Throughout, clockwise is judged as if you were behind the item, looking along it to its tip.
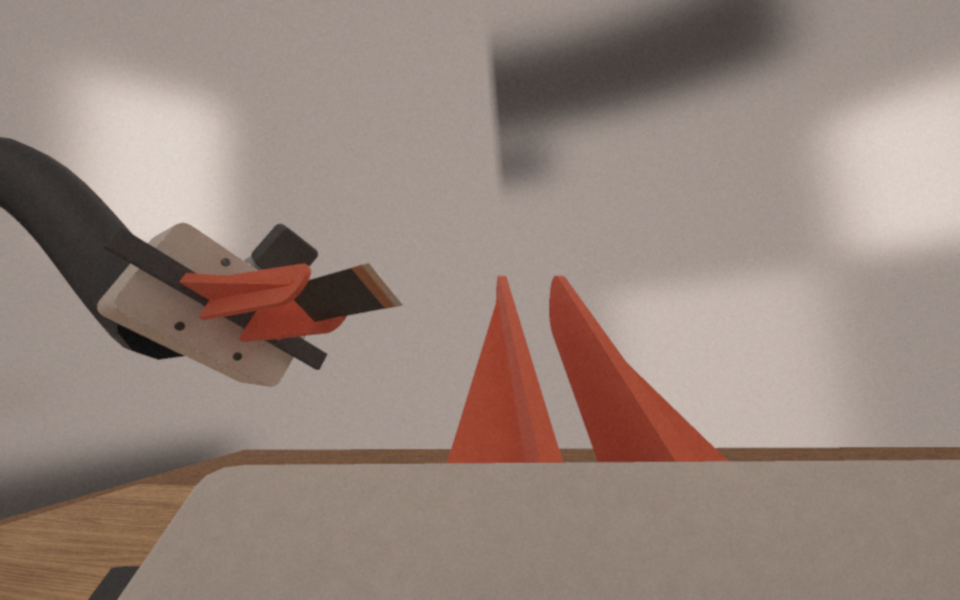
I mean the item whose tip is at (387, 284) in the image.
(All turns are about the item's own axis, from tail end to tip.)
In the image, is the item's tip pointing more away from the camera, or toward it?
Toward
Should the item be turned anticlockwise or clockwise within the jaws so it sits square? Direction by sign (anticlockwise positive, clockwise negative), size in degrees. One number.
-12
